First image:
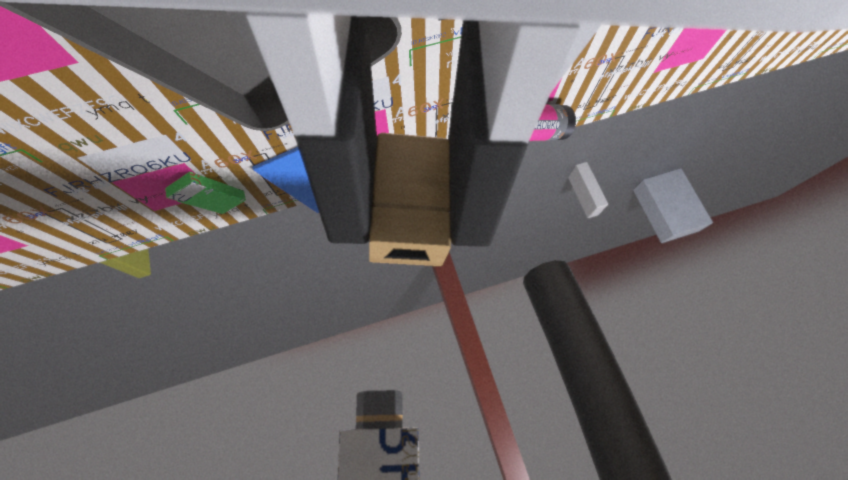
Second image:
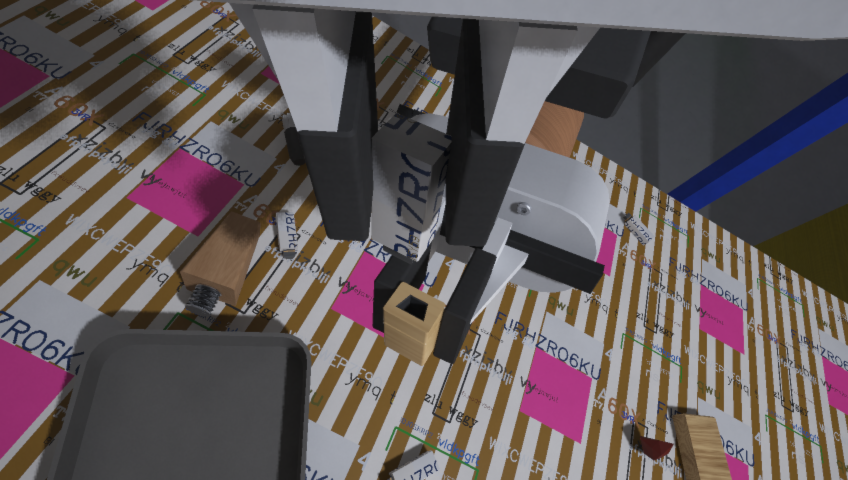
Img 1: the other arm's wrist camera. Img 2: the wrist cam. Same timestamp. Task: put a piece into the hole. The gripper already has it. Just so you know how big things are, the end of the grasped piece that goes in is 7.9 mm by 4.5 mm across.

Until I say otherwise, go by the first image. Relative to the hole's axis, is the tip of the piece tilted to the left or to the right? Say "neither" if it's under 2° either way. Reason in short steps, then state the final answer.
Tip at (379, 391)
10 mm back along its center line: (378, 457)
If it were straight, that would be at (376, 457)
The difference has a component of 2.9 px to the right
At about 6.29 px/mm, that's 2.9 / 6.29 = 0.5 mm
Its back end leans asin(0.5 / 10) = 3° that way, so its tip points to the left
Answer: Left
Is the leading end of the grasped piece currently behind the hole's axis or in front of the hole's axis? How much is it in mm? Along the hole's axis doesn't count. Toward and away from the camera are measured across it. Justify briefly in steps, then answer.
The first image: tip at (379, 391), hole at (408, 254)
The second image: tip at (401, 251), hole at (414, 306)
Let g be the gap along the axis, d the offset away from the first image's camera, and s the offset to the right in the first image
s ≈ -4.0 mm
In the first image it looks 23.2 mm out along the axis: 0.93 g + 0.36 d + 0.01 s = 23.2
In the second image it looks 12.7 mm out along the axis: 0.5 g - 0.8 d - 0.34 s = 12.7
Solving: g = 24.5 mm, d = 1.2 mm
Answer: 1.2 mm behind
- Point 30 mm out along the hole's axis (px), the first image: (402, 427)
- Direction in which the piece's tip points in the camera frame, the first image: [-0.03, -0.92, 0.38]
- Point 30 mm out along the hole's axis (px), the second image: (420, 240)
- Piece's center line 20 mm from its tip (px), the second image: (407, 194)
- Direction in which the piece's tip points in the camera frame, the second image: [-0.10, 0.60, 0.79]
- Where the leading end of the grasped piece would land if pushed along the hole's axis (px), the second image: (400, 303)
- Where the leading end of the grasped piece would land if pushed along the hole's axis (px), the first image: (386, 255)
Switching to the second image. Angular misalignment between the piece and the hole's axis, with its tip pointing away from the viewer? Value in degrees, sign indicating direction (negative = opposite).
1
